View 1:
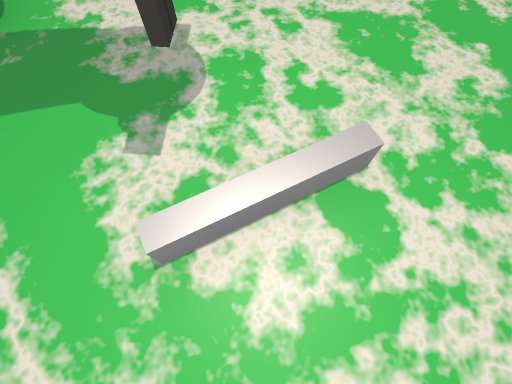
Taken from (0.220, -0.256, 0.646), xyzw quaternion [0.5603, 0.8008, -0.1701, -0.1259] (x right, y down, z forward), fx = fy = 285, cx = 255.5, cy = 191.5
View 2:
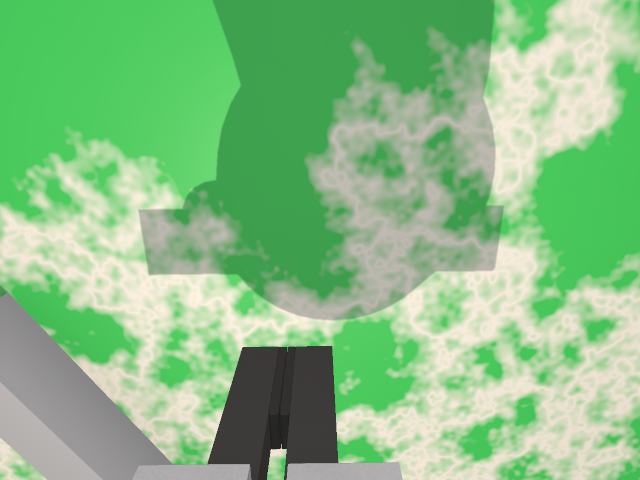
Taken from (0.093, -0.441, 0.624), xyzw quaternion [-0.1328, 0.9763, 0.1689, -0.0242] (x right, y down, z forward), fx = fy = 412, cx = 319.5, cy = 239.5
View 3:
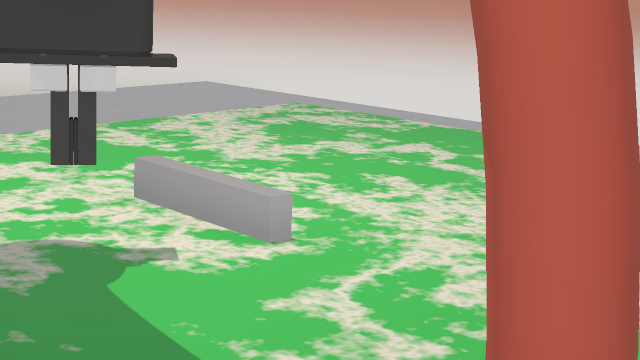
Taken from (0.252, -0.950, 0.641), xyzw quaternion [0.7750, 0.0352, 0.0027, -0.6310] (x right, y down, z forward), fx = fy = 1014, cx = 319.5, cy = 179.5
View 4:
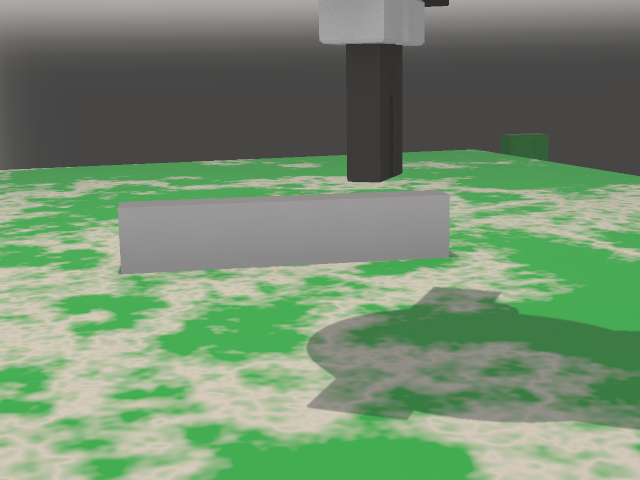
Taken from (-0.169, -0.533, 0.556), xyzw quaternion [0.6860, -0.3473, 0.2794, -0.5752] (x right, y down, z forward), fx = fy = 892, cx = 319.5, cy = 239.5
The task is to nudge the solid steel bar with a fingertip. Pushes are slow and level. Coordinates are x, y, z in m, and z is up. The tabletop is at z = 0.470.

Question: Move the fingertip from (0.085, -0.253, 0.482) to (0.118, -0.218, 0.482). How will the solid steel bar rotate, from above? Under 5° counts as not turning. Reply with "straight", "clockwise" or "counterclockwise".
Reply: clockwise
